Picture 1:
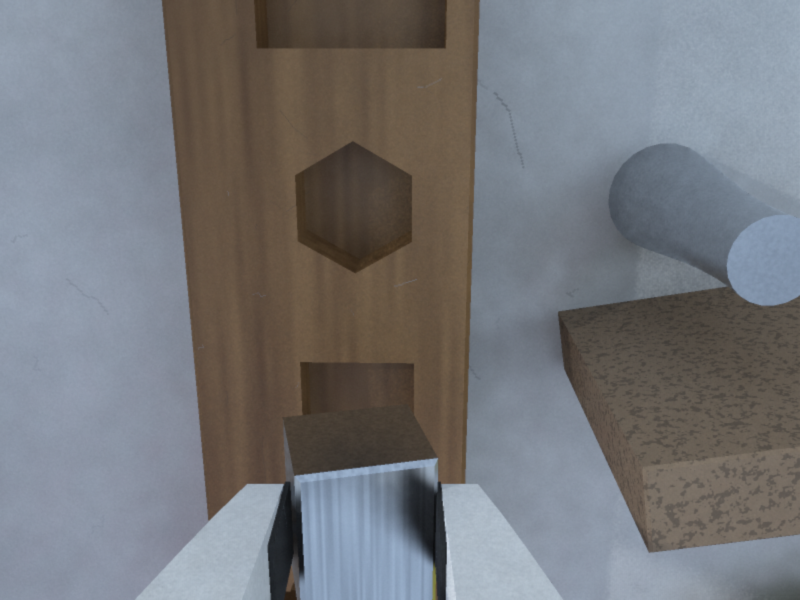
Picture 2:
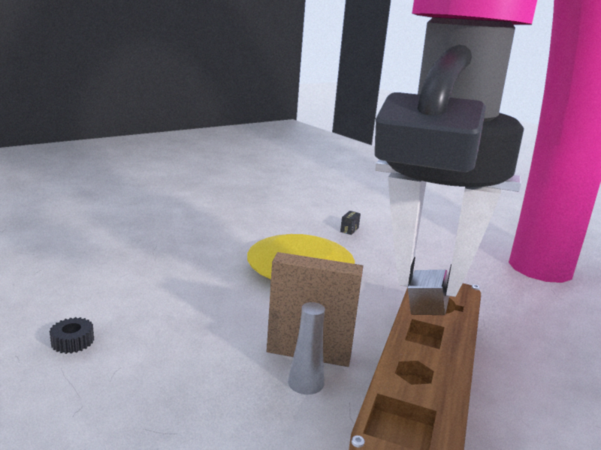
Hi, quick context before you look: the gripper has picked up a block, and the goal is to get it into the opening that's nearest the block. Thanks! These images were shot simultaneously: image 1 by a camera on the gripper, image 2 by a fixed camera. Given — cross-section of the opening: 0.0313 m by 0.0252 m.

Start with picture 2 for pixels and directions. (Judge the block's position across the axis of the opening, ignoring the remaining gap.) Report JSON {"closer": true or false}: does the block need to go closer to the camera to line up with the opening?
{"closer": false}
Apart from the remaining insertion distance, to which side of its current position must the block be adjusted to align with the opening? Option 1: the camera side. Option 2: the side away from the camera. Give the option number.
2
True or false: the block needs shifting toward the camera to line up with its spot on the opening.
False
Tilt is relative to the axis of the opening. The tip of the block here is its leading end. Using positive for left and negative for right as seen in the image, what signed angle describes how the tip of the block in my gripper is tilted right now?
-15°
